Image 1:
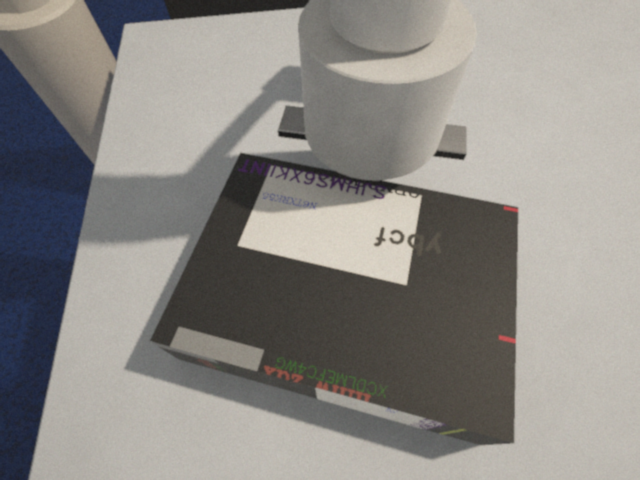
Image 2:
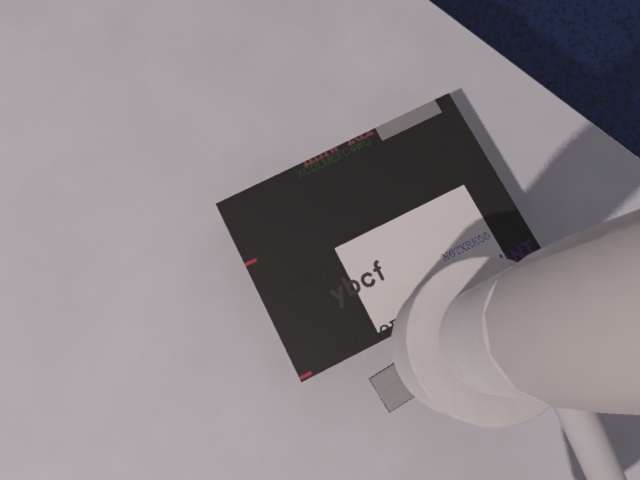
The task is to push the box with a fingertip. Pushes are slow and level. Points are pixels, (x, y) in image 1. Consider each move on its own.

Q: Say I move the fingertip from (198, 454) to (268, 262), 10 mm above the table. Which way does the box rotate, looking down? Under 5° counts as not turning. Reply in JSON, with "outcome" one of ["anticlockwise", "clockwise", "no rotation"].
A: {"outcome": "clockwise"}

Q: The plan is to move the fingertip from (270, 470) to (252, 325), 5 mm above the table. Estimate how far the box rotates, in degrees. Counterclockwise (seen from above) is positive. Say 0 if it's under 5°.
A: -21

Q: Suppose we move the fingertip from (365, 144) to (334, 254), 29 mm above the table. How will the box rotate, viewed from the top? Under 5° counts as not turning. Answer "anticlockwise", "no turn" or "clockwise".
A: anticlockwise

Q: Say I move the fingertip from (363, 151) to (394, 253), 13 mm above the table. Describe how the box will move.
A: It slides, and turns clockwise by about 5° (seen from above).

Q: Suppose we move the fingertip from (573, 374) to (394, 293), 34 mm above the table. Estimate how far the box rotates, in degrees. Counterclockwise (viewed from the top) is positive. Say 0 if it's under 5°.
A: 0

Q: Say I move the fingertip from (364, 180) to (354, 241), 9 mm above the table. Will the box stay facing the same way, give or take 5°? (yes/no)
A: yes

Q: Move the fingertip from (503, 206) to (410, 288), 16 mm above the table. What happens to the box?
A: It slides, and turns clockwise by about 25° (seen from above).
